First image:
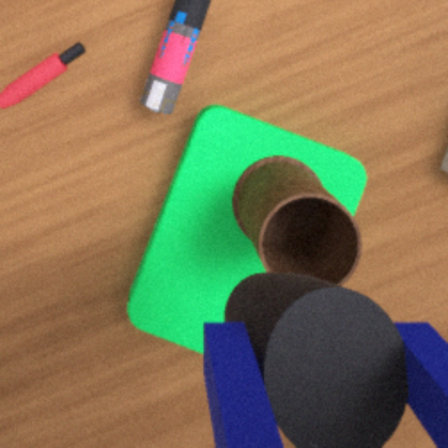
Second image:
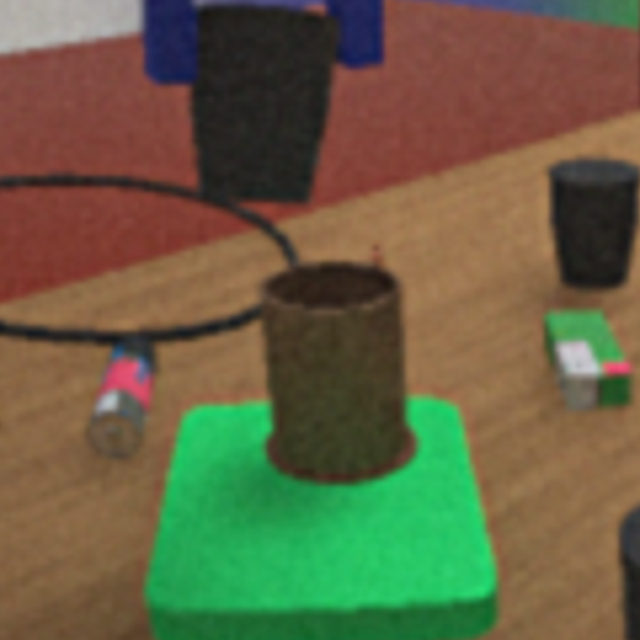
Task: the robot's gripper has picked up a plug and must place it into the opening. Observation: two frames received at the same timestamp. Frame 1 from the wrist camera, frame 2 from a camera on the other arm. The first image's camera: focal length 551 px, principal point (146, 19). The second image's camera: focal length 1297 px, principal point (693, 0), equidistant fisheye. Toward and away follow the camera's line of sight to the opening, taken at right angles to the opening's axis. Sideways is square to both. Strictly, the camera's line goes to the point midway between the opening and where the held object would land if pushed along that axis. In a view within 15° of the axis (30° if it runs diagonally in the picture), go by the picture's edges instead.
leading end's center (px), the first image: (265, 319)
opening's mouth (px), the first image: (310, 244)
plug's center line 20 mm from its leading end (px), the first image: (296, 341)
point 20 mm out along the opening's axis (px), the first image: (330, 272)
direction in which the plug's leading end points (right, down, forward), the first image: [-0.17, 0.24, 0.95]
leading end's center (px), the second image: (254, 201)
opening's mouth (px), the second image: (330, 284)
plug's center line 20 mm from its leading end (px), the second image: (259, 109)
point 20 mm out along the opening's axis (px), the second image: (326, 203)
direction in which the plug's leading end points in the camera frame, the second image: [-0.03, 0.99, -0.15]
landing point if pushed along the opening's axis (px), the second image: (261, 313)
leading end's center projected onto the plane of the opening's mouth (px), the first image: (248, 276)

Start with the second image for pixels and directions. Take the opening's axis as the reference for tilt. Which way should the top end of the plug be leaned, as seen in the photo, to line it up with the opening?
Left

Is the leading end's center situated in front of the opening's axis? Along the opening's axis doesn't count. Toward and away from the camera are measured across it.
yes

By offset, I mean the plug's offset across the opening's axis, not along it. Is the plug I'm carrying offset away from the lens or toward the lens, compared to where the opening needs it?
It's offset toward the lens.

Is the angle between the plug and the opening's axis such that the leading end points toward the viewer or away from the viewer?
toward

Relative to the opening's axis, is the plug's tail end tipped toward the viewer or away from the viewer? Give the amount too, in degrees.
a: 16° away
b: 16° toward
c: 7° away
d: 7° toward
a

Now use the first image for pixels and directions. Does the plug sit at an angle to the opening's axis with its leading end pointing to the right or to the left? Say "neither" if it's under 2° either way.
left
